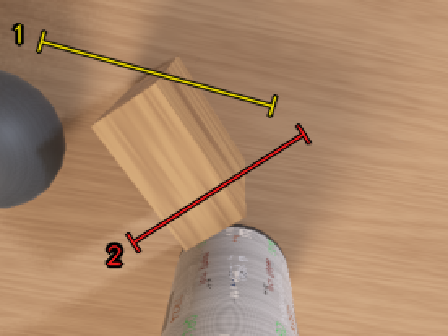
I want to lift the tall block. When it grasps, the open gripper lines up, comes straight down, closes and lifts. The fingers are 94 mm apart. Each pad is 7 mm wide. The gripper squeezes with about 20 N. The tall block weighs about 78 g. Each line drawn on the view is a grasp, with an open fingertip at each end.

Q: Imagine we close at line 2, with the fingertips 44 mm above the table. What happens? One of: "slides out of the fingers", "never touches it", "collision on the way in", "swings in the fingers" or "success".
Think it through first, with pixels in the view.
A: Open fingertips: (133, 242) and (303, 134)
Way in: clear.
The fingers overlap it by 30 mm from their tips.
Width at the pads: 28 mm
Once gripped, the pads press on it head-on.
Weight: about 78 g
Center of mass: (181, 146), 24 mm horizontally from the middle of where it's gripped
The pads can hold that.
Answer: success
